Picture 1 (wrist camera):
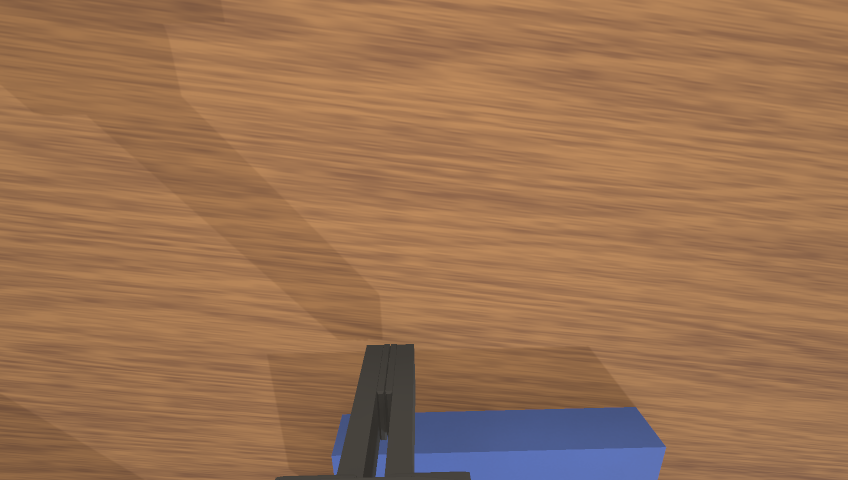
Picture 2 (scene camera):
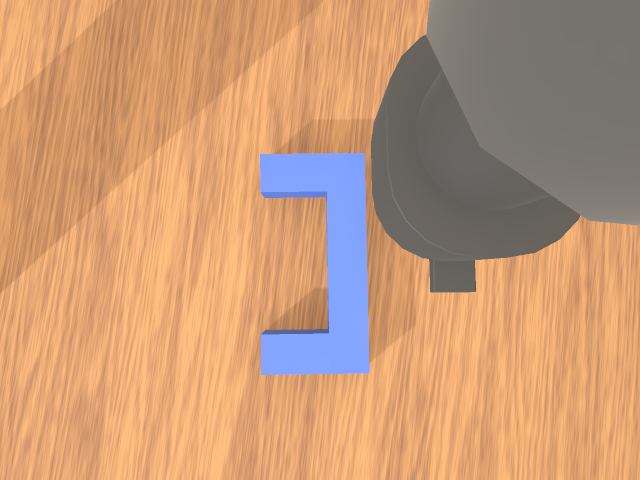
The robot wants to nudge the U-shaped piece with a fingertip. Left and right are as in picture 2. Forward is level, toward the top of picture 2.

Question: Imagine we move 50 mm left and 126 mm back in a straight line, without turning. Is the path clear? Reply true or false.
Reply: false
